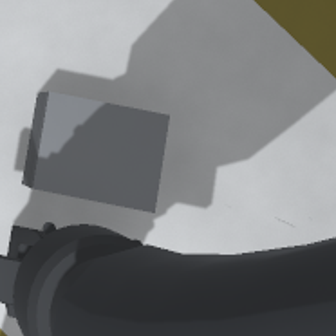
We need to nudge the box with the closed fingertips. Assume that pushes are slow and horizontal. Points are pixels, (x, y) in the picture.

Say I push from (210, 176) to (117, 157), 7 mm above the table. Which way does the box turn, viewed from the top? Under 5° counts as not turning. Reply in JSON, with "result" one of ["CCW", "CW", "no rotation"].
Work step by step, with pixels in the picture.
In the picture, it goes mostly left.
The center of mass is at (93, 150).
The push's line passes through the center of mass.
Pushing left, through the center of mass, slides it with almost no turn.
Answer: {"result": "no rotation"}
